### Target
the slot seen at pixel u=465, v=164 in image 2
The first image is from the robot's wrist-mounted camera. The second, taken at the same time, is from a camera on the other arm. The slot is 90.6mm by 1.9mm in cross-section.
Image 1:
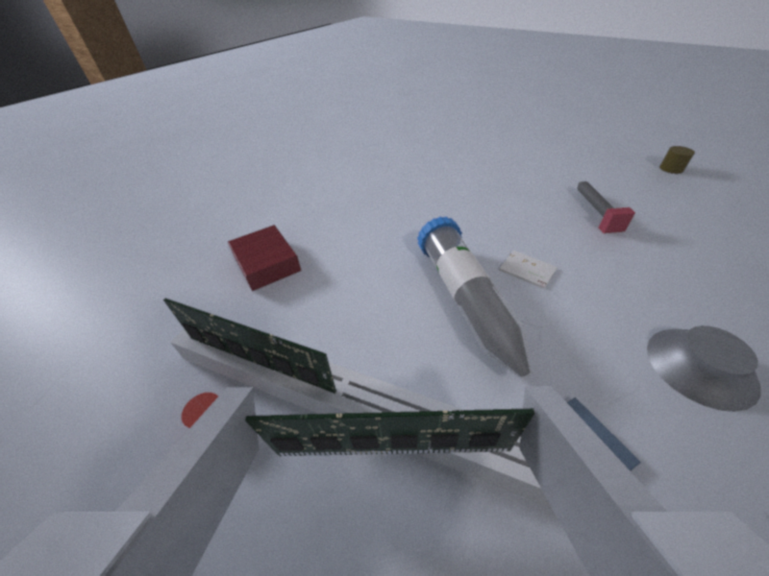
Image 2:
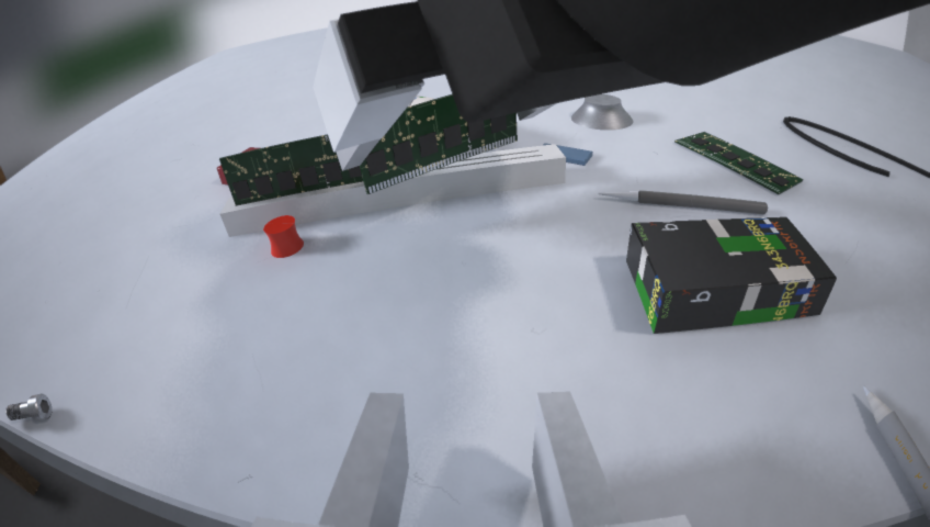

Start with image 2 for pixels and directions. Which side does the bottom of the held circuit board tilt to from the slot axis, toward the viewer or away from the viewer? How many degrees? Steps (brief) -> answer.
If it were straight, the held circuit board would be seen about 65° from end-on
It's seen about 62° from end-on
Its back end leans 65 - 62 = 3° toward the viewer, so its bottom points away from the viewer
=> away, 3°

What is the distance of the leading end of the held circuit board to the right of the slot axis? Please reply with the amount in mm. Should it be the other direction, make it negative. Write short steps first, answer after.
Bottom at [446, 164], slot at [465, 164]
Gap along the axis ≈ 10.4 mm
Pushed straight in, it lands at [448, 182]
Its miss has a component of 19.0 px to the left
Scale that way ≈ 1.81 px/mm
Offset = 19.0 / 1.81 = 10.5 mm
=> -10.5

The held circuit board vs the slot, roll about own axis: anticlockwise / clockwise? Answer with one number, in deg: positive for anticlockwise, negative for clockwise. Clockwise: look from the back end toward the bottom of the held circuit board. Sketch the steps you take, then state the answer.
Across its bottom, its midline runs from [371, 192] to [513, 141]
Matched to the slot, that would run from [365, 178] to [526, 153]
So it's rolled about 22° anticlockwise
=> +22

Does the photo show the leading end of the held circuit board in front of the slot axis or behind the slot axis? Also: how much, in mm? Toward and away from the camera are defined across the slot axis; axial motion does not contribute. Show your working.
Image 2: bottom at [446, 164], slot at [465, 164]
Image 1: bottom at [392, 451], slot at [434, 428]
Let g be the gap along the axis, d the offset away from image 2's camera, and s the offset to the right in image 2
s ≈ -10.5 mm
In image 2 it looks 0.9 mm out along the axis: 0.91 g + 0.42 d + 0.01 s = 0.9
In image 1 it looks -11.8 mm out along the axis: 0.39 g + 0.9 d - 0.19 s = -11.8
Solving: g = 10.2 mm, d = -19.8 mm
=> in front, 19.8 mm
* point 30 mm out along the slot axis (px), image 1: [439, 396]
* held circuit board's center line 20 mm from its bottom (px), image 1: [389, 433]
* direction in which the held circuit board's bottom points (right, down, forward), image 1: [0.06, 0.67, 0.74]
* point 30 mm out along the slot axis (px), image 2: [460, 115]
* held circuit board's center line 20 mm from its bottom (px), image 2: [442, 130]
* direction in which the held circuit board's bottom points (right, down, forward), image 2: [0.09, 0.76, 0.64]
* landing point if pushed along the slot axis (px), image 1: [393, 461]
